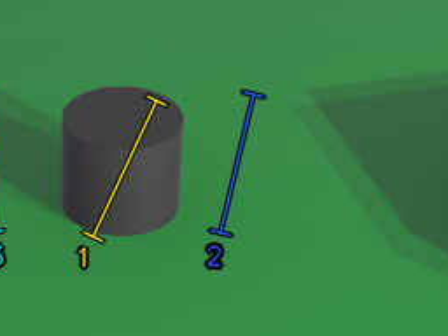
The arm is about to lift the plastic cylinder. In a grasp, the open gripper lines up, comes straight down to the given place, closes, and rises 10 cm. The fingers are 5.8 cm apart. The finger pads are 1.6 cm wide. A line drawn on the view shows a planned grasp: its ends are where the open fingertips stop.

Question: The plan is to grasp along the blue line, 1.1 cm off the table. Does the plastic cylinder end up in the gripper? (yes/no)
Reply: no
